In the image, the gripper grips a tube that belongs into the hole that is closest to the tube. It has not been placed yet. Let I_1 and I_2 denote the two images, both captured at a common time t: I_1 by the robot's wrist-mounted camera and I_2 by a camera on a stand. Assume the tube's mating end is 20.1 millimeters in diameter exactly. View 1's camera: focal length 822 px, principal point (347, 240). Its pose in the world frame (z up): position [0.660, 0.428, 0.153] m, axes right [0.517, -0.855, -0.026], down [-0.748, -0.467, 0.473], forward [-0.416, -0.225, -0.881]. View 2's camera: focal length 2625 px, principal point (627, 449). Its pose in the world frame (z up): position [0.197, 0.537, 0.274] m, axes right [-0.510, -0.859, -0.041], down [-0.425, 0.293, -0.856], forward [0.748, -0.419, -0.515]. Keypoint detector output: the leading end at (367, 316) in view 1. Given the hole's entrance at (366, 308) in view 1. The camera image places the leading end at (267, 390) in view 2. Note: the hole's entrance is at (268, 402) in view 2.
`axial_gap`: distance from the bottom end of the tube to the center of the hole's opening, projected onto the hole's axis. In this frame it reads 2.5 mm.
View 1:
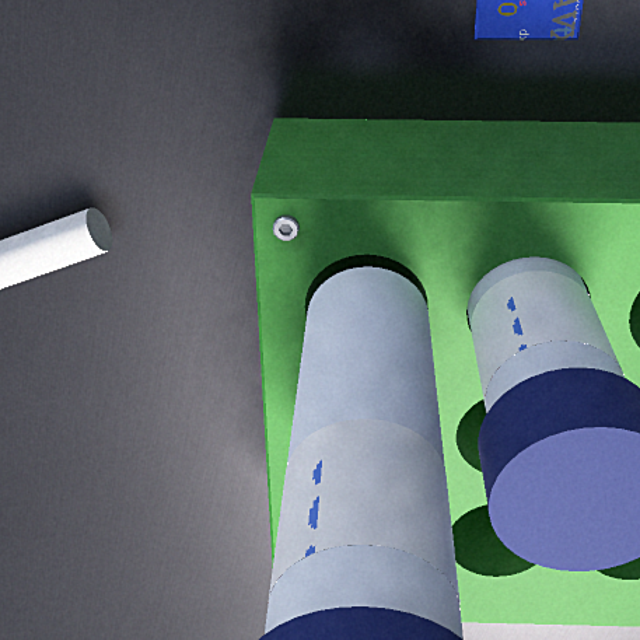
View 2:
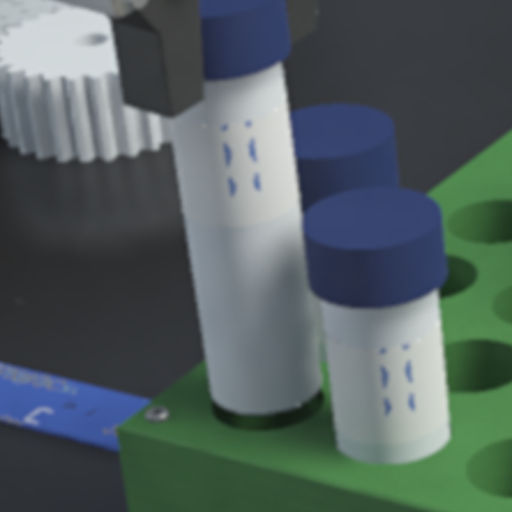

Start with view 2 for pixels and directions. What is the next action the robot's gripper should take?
It's lined up and straight, so guide it straight in.
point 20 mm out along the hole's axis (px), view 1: (365, 381)
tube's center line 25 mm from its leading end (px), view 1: (366, 413)
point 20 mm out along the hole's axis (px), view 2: (255, 306)
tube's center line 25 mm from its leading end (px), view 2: (250, 268)
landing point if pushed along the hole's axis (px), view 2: (269, 401)
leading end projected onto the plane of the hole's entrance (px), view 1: (367, 308)
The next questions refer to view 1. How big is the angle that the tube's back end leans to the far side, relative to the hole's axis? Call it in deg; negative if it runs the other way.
-0.6
